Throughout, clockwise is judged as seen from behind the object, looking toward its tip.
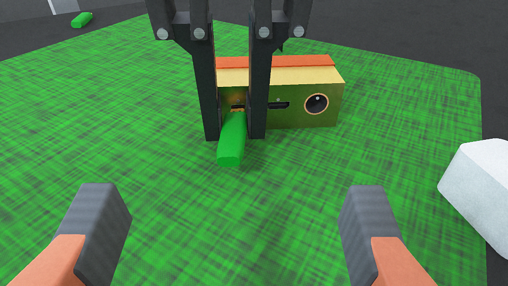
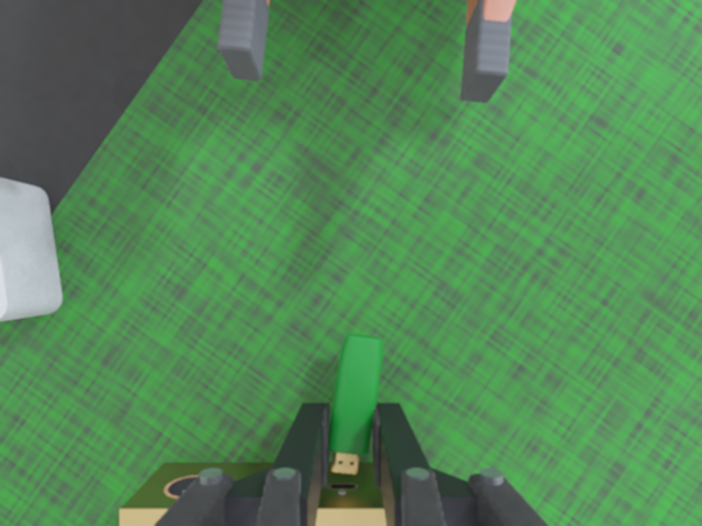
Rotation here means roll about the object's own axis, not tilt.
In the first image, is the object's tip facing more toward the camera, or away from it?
away
